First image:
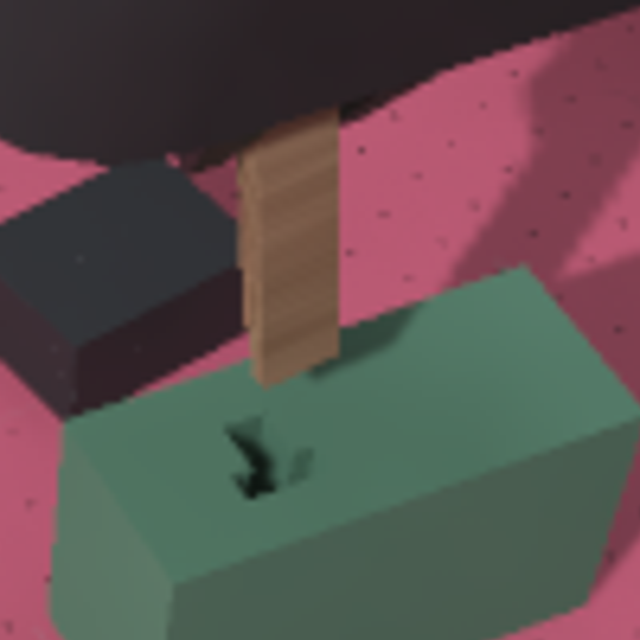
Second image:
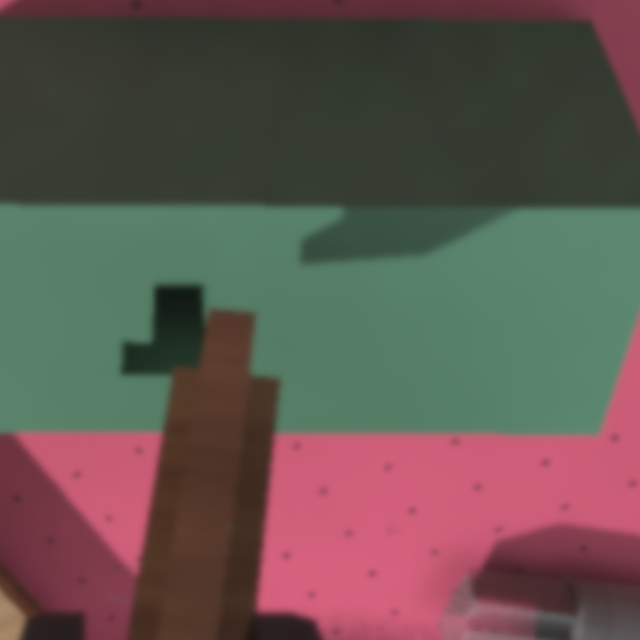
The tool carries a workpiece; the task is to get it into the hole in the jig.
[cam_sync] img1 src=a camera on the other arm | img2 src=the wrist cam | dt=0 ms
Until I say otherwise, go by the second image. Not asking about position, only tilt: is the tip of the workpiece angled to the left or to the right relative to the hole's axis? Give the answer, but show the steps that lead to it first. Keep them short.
Tip at (228, 354)
30 mm back along its center line: (194, 598)
If it were straight, that would be at (254, 603)
The difference has a component of 59.5 px to the left
At about 13.1 px/mm, that's 59.5 / 13.1 = 4.5 mm
Its back end leans asin(4.5 / 30) = 9° that way, so its tip points to the right
Answer: Right

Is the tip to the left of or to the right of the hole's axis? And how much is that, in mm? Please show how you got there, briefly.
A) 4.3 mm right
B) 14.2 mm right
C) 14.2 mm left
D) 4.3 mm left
Tip at (228, 354), hole at (180, 330)
Gap along the axis ≈ 10.6 mm
Pushed straight in, it lands at (221, 282)
Its miss has a component of 45.4 px to the right
Scale that way ≈ 10.59 px/mm
Offset = 45.4 / 10.59 = 4.3 mm
Answer: A

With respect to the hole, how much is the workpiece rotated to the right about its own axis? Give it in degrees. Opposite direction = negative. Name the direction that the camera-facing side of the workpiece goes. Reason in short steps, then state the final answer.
Across its tip, its midline runs from (174, 349) to (283, 359)
Matched to the hole, that would run from (174, 348) to (283, 359)
So it's rolled about 0°
Answer: 0

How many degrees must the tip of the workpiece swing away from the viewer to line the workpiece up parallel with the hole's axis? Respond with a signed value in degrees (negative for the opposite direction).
-1

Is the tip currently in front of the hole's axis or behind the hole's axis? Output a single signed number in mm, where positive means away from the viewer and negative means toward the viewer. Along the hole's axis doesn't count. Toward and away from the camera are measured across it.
-5.2

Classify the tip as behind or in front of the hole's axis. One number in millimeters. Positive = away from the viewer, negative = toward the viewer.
-5.2
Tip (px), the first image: (280, 343)
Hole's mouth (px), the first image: (266, 452)
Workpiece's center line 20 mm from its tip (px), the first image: (277, 217)
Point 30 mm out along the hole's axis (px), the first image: (299, 255)
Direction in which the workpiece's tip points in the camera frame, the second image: [0.15, -0.73, 0.67]
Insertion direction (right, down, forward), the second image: [0.00, -0.74, 0.68]
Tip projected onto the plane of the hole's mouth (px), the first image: (269, 410)
